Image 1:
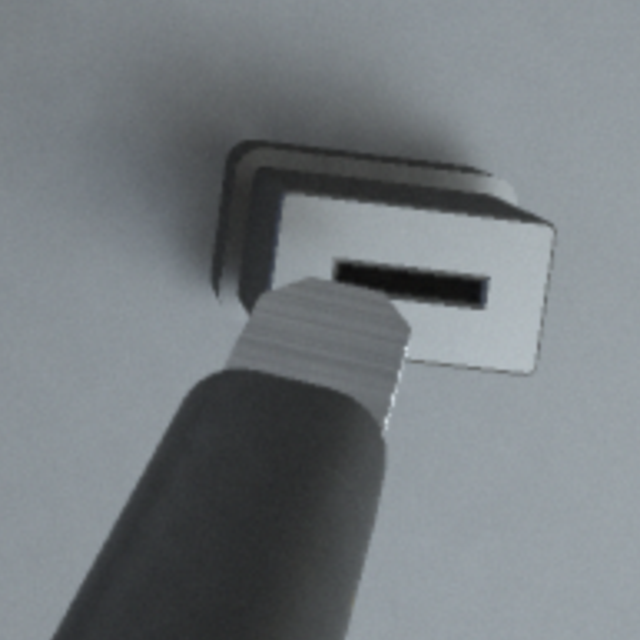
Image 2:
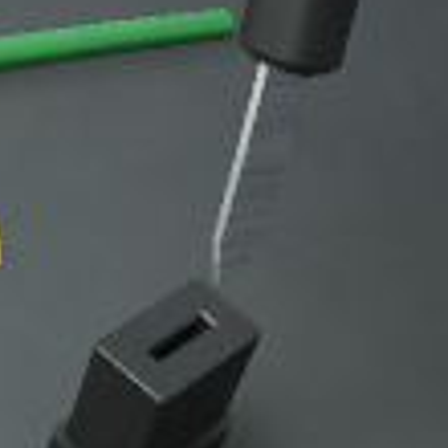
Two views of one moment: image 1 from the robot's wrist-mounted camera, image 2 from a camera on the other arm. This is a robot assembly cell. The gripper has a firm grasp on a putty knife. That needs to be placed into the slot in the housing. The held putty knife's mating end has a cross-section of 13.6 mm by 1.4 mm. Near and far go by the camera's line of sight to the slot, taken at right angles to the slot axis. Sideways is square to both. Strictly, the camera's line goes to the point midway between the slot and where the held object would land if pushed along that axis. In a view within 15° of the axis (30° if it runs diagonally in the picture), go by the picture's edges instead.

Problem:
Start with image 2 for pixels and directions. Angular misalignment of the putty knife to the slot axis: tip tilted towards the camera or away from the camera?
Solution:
Towards

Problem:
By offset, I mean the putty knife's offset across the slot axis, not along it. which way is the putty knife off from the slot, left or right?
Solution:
right

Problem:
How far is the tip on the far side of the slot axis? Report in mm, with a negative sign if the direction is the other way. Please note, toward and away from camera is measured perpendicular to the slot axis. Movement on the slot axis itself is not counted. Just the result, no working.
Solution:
7.1

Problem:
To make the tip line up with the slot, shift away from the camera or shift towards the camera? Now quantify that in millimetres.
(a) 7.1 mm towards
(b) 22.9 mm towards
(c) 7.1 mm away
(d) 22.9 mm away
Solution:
a

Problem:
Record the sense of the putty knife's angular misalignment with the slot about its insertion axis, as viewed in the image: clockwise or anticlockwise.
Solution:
clockwise

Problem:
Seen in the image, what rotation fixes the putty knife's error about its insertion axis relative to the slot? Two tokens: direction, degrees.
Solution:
anticlockwise 2

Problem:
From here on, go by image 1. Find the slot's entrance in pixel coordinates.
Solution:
[409, 284]

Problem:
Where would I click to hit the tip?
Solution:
[346, 288]

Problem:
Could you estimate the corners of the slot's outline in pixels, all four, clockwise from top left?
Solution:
[338, 263], [484, 280], [481, 305], [334, 287]

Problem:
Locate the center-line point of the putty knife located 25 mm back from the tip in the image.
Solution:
[304, 394]

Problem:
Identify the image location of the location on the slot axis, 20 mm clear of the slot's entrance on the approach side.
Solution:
[455, 322]

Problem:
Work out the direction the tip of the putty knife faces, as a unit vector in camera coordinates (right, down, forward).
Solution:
[0.25, -0.25, 0.93]

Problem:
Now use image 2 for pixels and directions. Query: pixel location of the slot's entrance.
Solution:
[181, 336]

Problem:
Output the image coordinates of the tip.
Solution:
[226, 279]

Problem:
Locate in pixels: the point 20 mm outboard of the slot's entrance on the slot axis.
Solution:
[216, 246]

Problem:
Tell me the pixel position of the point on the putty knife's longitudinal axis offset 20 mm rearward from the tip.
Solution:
[259, 164]

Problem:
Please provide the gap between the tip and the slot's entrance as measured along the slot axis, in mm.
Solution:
8.9

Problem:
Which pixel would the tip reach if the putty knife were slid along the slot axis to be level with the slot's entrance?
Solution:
[211, 317]

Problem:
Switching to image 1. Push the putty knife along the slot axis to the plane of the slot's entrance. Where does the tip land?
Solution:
[331, 272]

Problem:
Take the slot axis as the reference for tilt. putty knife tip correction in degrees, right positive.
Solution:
-17

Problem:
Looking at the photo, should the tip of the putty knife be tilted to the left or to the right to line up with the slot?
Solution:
To the left.
